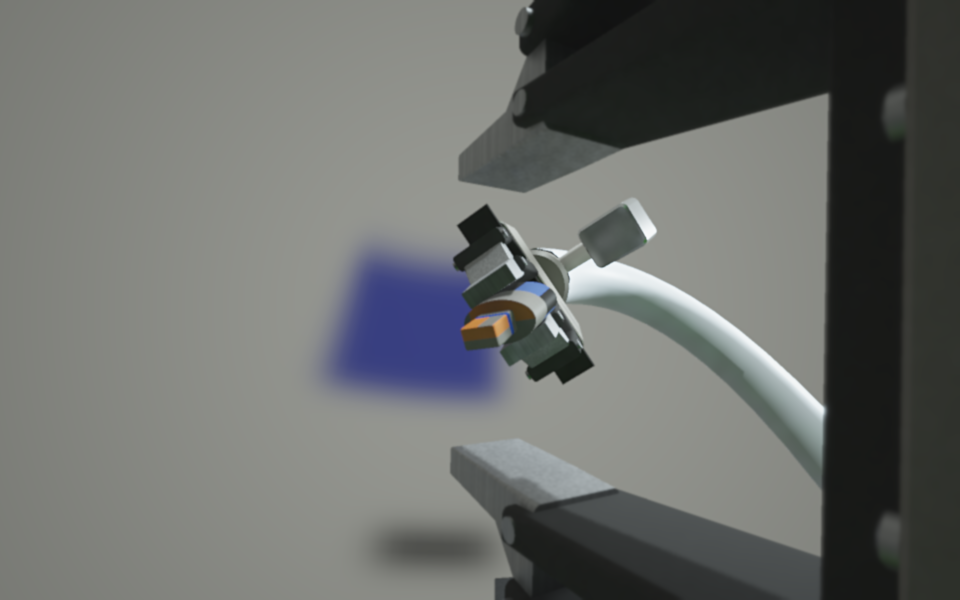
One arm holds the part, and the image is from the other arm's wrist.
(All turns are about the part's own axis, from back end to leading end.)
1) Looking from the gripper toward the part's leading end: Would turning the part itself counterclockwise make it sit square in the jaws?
no
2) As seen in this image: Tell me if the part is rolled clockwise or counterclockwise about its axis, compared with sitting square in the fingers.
clockwise
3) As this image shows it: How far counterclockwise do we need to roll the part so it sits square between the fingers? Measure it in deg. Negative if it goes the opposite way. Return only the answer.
21.0
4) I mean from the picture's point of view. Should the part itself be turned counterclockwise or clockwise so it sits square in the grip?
counterclockwise
